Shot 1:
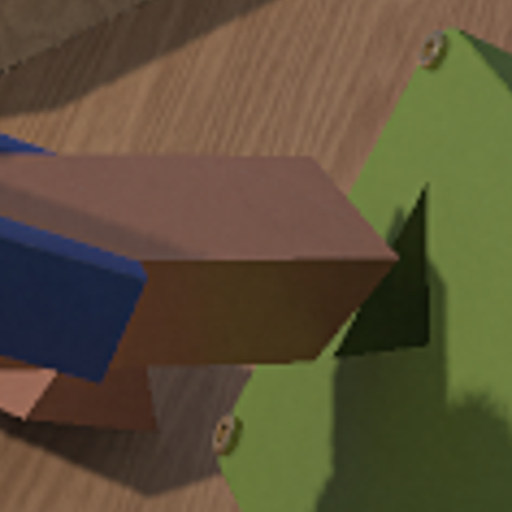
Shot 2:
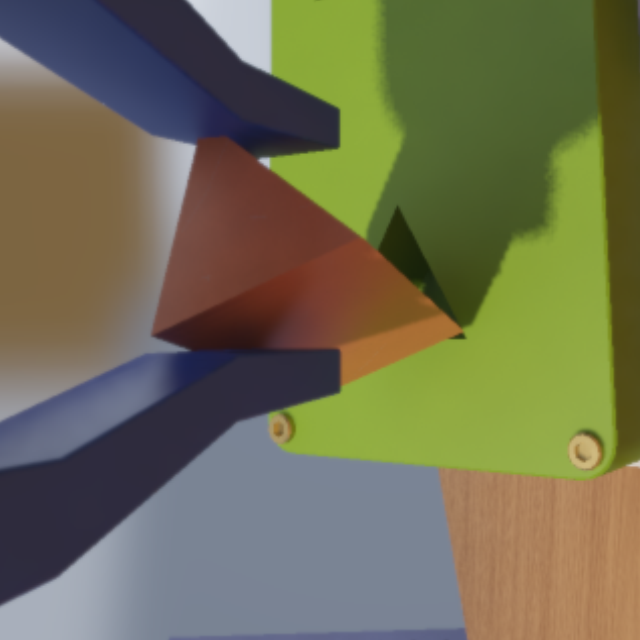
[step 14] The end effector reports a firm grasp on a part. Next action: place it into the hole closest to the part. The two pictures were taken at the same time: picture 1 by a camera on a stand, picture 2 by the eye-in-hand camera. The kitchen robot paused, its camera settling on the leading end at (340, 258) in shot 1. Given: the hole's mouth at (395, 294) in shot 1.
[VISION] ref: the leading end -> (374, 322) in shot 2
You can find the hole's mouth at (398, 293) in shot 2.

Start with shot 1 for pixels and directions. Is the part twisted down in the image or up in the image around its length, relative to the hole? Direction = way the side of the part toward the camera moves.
up
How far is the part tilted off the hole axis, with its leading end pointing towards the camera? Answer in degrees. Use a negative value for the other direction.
-7.5
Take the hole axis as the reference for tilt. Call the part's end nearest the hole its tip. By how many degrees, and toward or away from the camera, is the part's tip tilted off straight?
7.5 degrees, away from the camera.
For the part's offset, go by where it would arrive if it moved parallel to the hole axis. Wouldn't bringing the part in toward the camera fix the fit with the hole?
Yes
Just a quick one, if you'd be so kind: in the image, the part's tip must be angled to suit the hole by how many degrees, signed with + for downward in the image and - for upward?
+20.5°
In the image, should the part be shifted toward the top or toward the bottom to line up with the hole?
Toward the bottom
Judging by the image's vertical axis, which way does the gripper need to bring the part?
Down
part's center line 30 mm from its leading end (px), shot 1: (173, 260)
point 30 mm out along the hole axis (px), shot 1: (236, 225)
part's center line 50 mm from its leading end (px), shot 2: (277, 255)
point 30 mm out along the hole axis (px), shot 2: (307, 291)
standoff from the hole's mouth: 9 mm
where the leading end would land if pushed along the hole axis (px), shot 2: (398, 321)
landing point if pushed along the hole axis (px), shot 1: (386, 278)
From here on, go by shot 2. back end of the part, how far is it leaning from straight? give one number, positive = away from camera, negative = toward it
-18.0°
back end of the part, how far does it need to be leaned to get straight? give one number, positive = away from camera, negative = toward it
+18.0°
